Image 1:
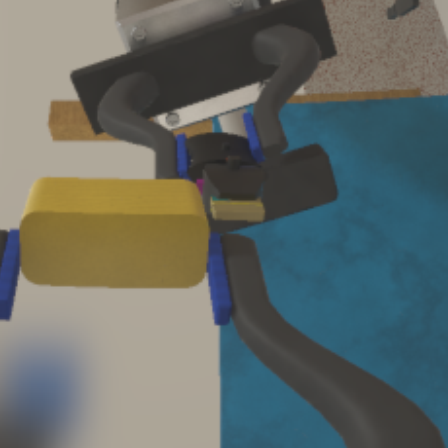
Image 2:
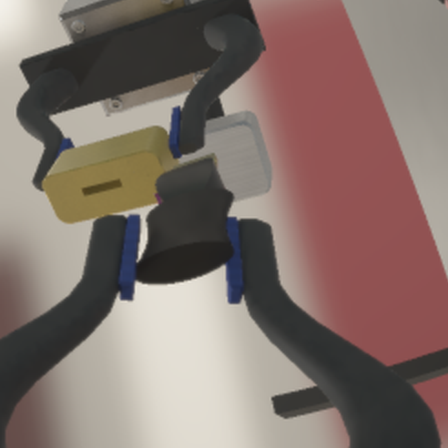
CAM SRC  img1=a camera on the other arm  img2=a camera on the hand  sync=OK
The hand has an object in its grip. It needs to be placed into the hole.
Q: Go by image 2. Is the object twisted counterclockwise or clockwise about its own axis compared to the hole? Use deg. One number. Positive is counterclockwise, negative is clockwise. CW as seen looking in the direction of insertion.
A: +2
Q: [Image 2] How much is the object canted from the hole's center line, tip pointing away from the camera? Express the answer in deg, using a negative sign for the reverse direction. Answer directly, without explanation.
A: +2
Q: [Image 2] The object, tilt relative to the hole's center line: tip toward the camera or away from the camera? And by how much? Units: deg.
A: Away, 2 degrees
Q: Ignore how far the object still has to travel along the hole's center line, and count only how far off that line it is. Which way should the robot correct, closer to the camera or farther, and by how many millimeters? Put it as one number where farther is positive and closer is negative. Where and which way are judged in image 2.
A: +17.7 mm
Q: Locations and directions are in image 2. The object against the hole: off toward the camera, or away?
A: toward the camera
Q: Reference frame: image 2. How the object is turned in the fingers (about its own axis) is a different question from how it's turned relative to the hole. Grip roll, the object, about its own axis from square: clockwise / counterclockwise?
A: Counterclockwise
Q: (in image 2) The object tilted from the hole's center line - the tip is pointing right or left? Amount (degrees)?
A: Left, 2 degrees
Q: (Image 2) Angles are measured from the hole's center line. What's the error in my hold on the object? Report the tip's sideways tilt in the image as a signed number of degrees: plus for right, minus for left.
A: -2°
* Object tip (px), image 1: (239, 216)
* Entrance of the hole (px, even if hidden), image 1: (110, 216)
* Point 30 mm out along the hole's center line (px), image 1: (112, 161)
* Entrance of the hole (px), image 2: (101, 187)
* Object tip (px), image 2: (195, 162)
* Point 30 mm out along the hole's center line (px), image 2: (70, 252)
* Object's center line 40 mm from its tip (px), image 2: (183, 255)
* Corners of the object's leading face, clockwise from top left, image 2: (174, 165), (213, 152), (216, 159), (177, 172)
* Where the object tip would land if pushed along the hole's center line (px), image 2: (196, 155)
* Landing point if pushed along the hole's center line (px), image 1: (242, 224)
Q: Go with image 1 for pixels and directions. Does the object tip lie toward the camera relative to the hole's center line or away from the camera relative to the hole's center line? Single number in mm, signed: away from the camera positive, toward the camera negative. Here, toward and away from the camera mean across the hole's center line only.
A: +6.9
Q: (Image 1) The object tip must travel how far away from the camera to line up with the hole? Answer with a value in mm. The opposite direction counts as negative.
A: -6.9
